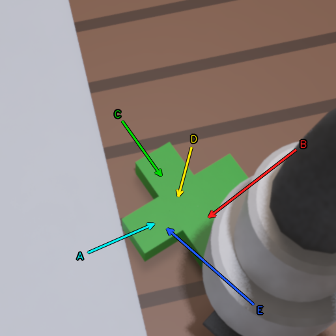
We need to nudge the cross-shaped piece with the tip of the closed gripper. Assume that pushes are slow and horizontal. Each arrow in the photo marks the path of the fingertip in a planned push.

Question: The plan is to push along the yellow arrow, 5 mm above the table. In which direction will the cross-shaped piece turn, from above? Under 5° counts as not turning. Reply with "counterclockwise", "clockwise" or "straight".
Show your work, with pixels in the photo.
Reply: The push goes from (191, 147) to (178, 195).
In the photo, it goes mostly down.
The center of mass is at (187, 207).
The push's line passes left of the center of mass.
Pushing down, left of the center of mass, turns it counterclockwise.
Answer: counterclockwise
